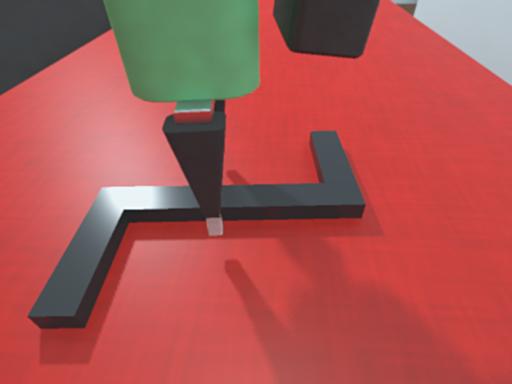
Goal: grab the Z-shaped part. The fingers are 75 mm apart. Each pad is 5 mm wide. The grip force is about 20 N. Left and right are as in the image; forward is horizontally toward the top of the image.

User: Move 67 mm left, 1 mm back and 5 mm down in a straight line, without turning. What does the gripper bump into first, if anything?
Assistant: The Z-shaped part
